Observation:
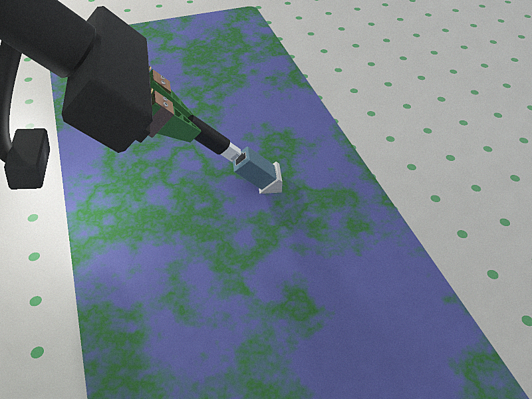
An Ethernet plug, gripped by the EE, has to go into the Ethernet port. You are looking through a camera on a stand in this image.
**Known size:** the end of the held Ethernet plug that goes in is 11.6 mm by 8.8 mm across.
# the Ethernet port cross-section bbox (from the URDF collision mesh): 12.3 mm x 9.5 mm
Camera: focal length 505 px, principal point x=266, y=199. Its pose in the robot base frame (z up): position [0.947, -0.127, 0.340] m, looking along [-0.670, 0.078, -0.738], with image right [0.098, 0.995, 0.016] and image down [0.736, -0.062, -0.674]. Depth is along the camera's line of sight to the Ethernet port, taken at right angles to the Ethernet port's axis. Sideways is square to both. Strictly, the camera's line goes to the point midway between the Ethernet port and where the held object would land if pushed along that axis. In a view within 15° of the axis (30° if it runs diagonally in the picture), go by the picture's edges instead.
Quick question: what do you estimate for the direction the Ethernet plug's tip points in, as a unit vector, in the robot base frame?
[0.00, 0.70, -0.71]
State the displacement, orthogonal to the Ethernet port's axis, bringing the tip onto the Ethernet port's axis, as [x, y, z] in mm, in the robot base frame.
[-2.7, -1.3, -1.3]
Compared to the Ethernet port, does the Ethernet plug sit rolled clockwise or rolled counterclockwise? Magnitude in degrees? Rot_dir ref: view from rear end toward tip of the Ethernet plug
Hard to tell from this view: somewhere between 5 degrees clockwise and 30 degrees counterclockwise. A closer look or another angle would help.
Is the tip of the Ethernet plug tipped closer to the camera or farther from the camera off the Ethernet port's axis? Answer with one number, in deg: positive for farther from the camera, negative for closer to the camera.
0
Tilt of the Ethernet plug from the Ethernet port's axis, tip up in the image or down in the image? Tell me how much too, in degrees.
0 degrees
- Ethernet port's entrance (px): x=240, y=158
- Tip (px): x=236, y=155
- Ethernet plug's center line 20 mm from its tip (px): x=219, y=144
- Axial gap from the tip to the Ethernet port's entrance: 7.2 mm
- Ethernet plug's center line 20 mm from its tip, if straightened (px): x=219, y=144
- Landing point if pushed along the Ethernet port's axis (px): x=242, y=159
